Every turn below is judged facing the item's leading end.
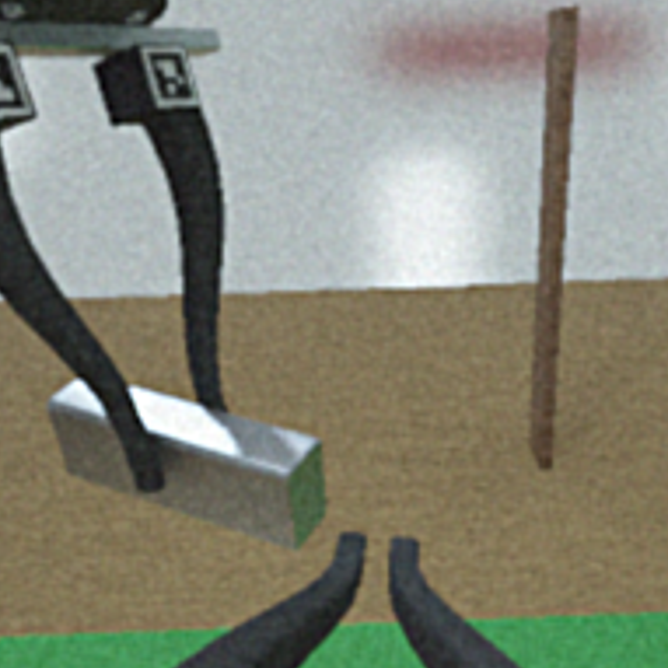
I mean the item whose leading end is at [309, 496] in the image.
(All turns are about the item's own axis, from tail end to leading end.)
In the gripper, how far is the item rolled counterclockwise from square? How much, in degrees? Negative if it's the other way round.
8

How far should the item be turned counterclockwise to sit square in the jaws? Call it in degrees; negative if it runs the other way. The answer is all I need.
-8
